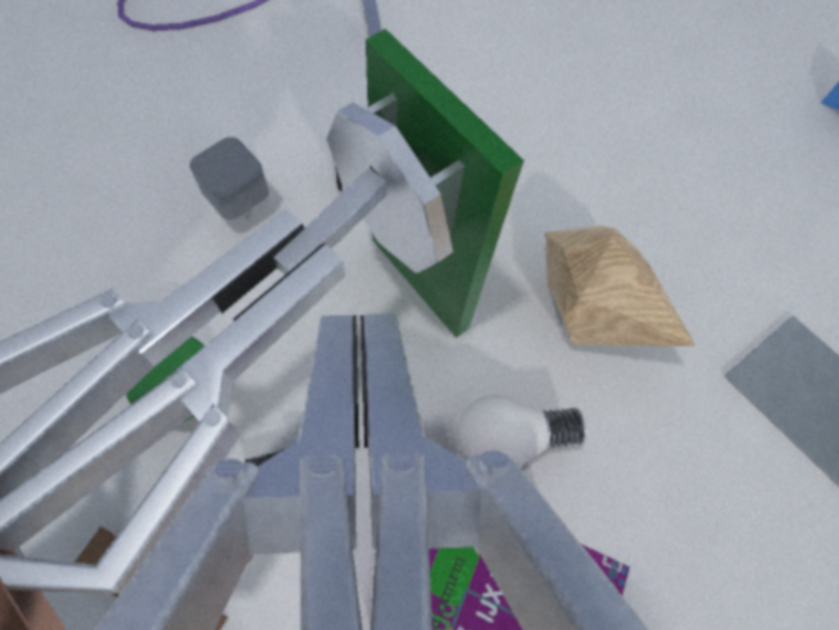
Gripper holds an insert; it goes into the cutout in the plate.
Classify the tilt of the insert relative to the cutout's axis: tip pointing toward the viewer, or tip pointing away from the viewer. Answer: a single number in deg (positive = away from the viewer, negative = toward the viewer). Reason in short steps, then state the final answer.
If it were straight, the insert would be seen about 70° from end-on
It's seen about 66° from end-on
Its rear end leans 70 - 66 = 4° toward the viewer, so its tip points away from the viewer
Answer: 4
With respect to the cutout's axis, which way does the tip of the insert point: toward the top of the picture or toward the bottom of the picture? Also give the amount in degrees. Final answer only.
Up, 11 deg
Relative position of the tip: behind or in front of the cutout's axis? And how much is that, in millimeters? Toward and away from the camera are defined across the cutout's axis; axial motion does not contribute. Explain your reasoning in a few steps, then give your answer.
Tip at [377, 182], cutout at [377, 180]
Gap along the axis ≈ 2.0 mm
Pushed straight in, it lands at [382, 179]
Its miss has a component of 4.7 px toward the viewer
Scale that way ≈ 0.98 px/mm
Offset = 4.7 / 0.98 = 4.8 mm
Answer: In front, 4.8 mm
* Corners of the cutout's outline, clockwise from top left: [369, 164], [385, 181], [385, 195], [370, 179]
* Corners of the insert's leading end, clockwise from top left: [367, 167], [386, 181], [387, 196], [369, 182]
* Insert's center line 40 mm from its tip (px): [296, 259]
